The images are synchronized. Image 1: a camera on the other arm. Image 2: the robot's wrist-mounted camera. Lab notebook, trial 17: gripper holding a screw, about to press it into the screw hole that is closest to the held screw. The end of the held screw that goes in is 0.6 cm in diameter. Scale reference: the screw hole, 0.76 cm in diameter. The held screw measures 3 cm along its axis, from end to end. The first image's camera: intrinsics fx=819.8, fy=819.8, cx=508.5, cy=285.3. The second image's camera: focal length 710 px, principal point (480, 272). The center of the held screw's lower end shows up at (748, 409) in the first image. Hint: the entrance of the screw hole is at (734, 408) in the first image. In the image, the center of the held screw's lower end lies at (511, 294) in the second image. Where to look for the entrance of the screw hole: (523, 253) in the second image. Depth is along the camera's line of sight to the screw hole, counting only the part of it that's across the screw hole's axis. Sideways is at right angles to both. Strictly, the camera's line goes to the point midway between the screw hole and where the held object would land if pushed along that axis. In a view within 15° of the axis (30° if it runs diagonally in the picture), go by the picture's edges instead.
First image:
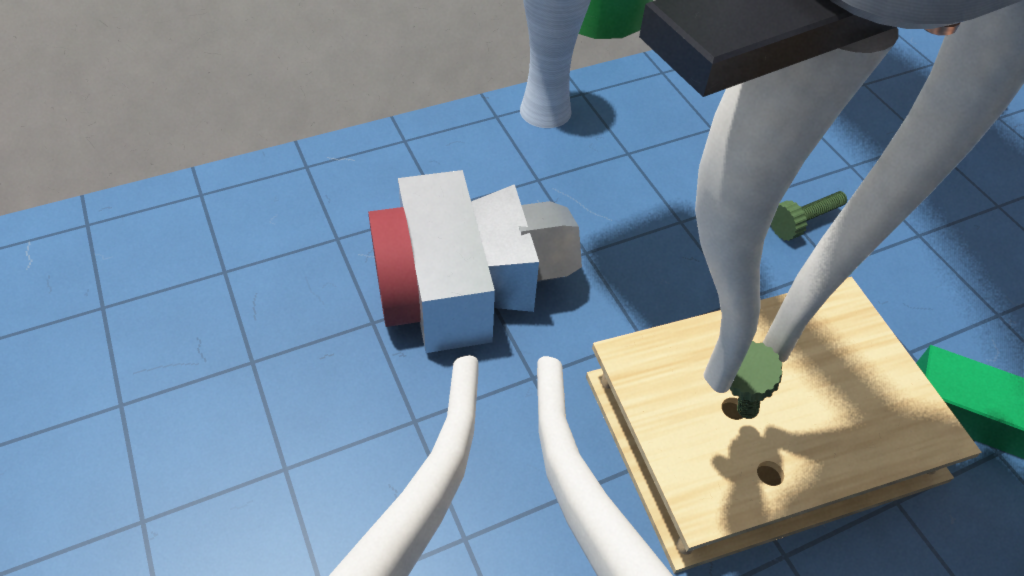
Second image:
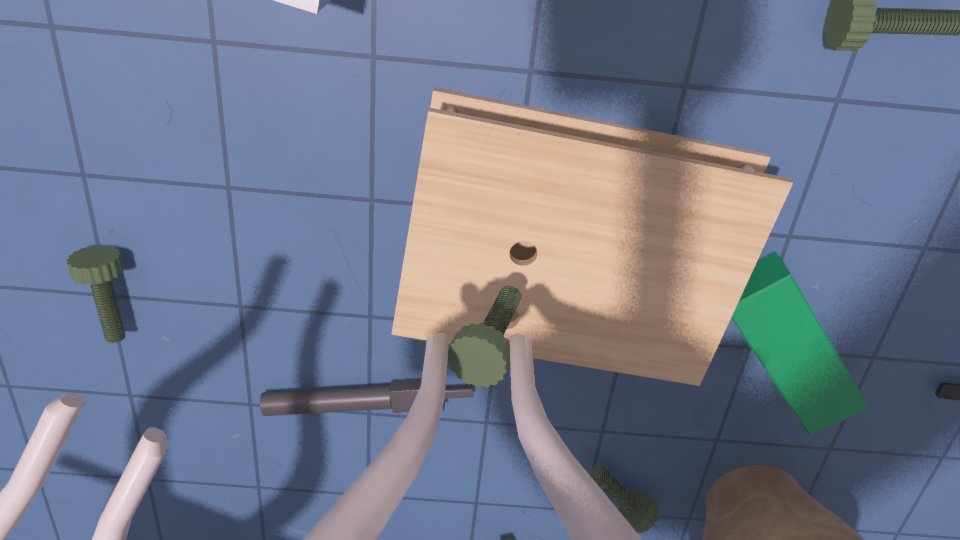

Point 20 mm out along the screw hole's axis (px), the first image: (752, 372)
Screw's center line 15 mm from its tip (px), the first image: (750, 389)
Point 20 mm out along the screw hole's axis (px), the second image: (526, 293)
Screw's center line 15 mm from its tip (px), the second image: (494, 326)
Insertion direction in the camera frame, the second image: [0.01, -0.51, 0.86]
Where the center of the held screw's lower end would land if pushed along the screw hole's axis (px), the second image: (510, 272)
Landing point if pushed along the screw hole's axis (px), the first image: (737, 429)
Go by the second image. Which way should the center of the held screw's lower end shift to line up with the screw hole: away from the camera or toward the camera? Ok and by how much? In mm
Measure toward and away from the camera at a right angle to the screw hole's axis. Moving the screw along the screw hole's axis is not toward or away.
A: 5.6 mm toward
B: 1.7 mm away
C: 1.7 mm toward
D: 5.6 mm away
A
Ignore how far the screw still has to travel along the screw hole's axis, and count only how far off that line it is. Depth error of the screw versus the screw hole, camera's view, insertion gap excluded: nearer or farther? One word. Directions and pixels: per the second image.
farther
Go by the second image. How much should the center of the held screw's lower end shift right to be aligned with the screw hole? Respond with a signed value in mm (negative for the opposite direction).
3.9
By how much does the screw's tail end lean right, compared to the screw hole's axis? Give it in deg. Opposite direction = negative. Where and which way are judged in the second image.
-17
